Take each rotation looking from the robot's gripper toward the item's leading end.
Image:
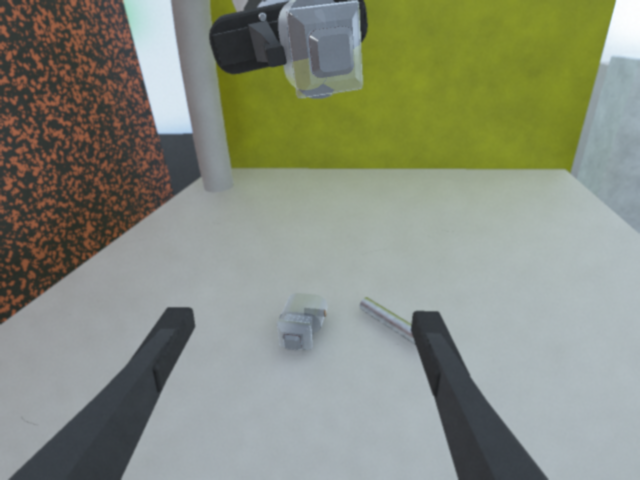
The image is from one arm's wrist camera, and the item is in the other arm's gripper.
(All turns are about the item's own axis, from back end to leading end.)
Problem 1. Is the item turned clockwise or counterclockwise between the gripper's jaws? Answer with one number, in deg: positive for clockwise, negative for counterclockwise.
-5
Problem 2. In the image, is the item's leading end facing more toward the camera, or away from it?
toward
